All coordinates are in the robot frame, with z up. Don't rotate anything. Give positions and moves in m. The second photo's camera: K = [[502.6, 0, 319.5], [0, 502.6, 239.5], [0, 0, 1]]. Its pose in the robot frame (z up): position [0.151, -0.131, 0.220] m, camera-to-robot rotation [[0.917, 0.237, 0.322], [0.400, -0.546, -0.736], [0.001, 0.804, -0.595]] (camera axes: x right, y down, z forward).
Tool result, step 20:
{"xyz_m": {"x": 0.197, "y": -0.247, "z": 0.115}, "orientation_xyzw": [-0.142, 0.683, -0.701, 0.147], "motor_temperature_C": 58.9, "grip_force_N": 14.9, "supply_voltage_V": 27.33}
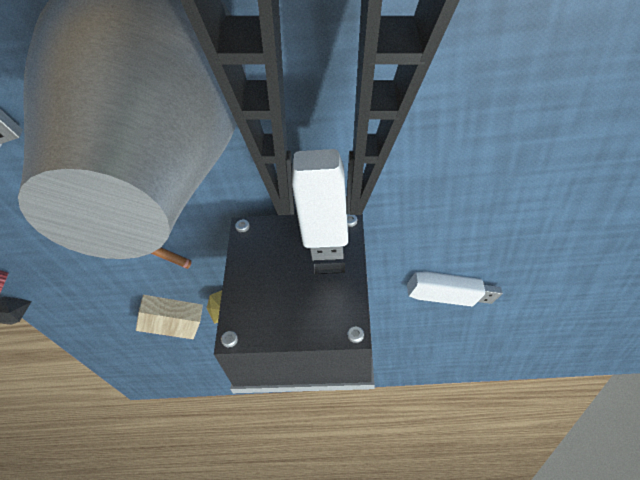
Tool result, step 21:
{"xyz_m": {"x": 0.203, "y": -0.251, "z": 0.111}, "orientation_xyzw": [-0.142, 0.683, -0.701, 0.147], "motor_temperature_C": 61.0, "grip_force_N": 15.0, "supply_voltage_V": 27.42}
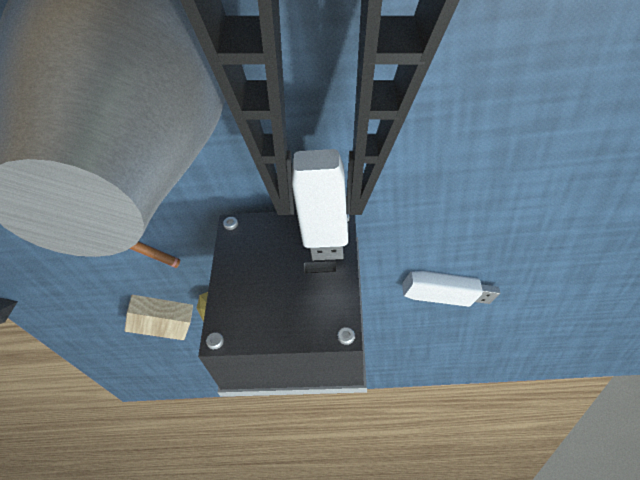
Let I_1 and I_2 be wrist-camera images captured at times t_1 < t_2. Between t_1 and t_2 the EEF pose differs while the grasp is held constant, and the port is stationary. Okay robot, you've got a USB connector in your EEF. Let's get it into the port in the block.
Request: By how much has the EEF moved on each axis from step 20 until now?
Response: {"x": 0.006, "y": -0.004, "z": -0.004}
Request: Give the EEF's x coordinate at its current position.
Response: 0.203 m
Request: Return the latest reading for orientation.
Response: [-0.142, 0.683, -0.701, 0.147]
